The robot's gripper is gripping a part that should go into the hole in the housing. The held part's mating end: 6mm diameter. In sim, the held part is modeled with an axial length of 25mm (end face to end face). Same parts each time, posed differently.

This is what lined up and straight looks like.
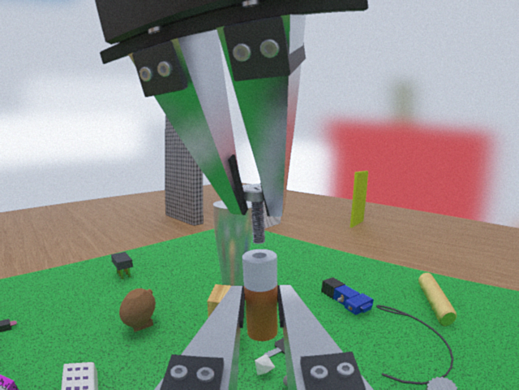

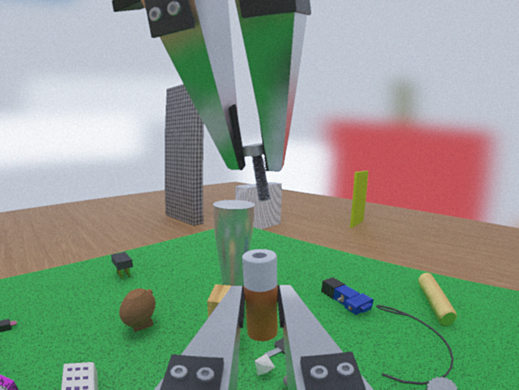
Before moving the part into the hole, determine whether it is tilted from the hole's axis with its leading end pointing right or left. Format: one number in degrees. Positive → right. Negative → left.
+8
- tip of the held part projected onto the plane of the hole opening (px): [266, 255]

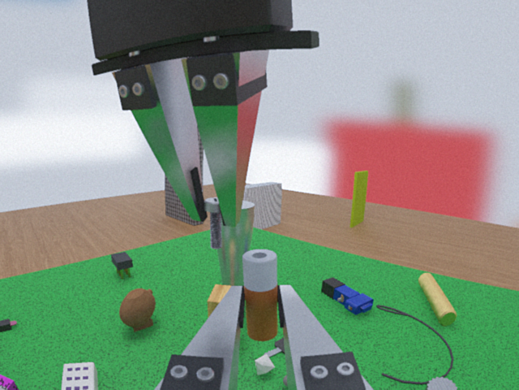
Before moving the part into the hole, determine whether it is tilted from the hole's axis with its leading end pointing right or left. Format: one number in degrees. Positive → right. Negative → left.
-4
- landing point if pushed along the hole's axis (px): [216, 247]

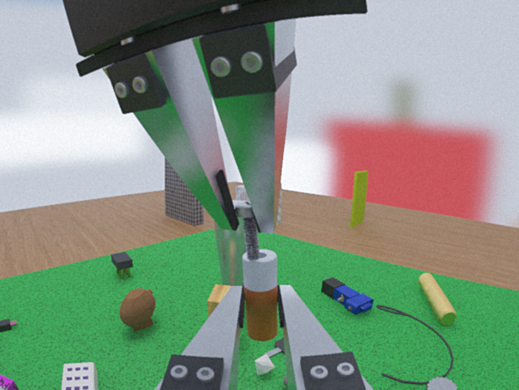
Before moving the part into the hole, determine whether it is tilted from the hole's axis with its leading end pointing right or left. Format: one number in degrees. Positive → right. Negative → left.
+3
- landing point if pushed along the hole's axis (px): [253, 262]

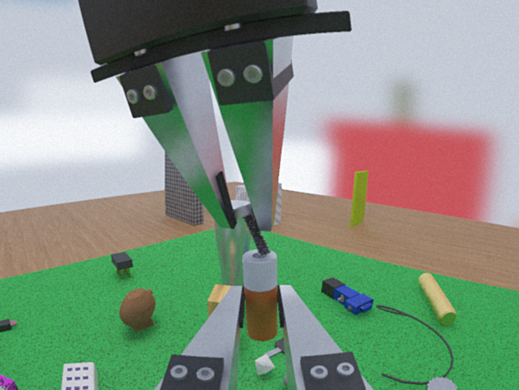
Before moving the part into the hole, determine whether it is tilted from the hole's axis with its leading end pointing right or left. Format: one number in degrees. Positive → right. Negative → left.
+23
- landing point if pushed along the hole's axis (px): [265, 257]

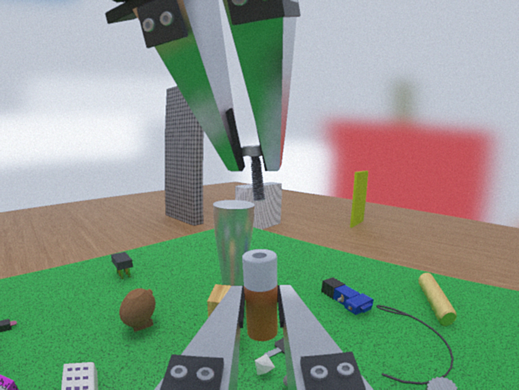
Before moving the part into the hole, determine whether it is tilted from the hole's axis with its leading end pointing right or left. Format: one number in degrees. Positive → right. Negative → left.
+3
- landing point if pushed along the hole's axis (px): [261, 253]

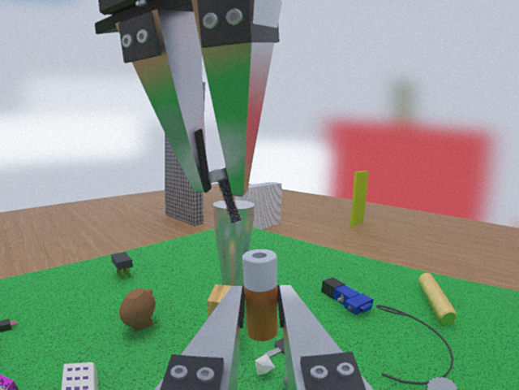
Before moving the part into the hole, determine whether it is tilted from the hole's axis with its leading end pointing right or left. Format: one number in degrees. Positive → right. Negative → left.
+16
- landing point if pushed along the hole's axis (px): [238, 258]

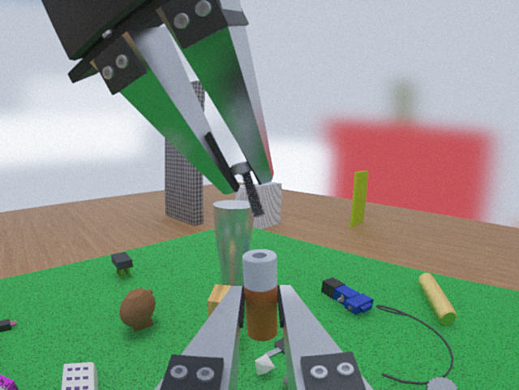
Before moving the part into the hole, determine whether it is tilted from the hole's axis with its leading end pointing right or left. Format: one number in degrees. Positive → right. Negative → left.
+15
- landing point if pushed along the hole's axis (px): [260, 257]
